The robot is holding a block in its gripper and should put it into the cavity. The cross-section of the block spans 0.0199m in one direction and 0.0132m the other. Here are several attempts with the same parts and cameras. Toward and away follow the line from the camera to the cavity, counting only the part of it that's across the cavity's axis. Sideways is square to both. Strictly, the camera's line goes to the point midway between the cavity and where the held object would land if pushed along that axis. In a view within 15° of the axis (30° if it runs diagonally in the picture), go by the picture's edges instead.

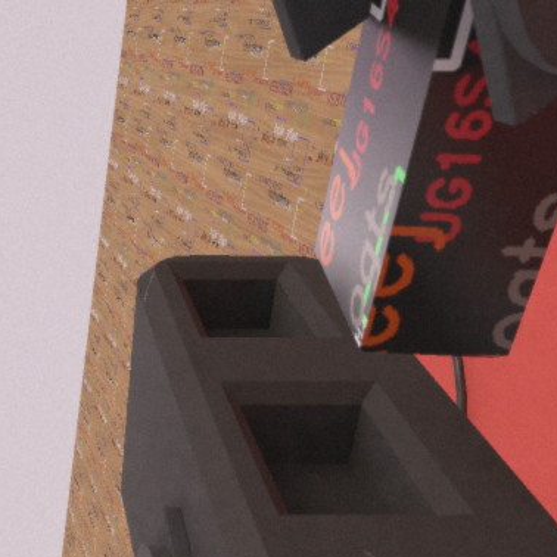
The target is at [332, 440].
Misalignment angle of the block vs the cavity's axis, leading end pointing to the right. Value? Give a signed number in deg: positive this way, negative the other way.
-2
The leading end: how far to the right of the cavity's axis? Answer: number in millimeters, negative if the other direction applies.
3.6
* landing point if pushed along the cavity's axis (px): [374, 421]

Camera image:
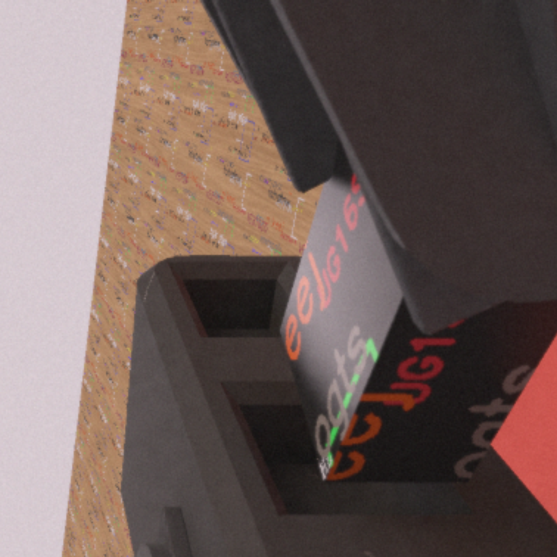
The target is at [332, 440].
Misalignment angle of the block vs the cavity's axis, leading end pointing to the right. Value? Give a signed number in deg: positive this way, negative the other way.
-7
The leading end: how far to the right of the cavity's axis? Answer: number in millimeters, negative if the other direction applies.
2.3
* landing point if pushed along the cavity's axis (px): [355, 446]

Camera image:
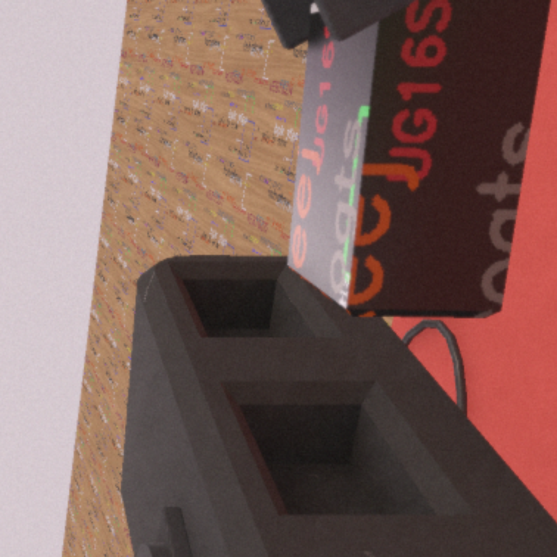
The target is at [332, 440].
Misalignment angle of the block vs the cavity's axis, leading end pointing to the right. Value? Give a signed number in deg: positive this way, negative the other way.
5
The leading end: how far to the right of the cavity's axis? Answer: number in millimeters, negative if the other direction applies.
1.7
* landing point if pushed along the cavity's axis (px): [351, 433]

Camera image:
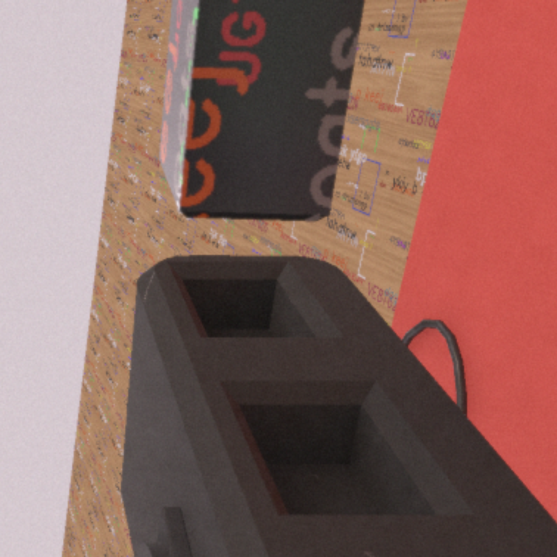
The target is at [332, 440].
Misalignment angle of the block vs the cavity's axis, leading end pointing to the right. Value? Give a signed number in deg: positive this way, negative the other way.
1
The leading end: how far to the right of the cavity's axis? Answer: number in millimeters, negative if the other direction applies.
-13.3
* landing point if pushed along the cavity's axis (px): [208, 401]
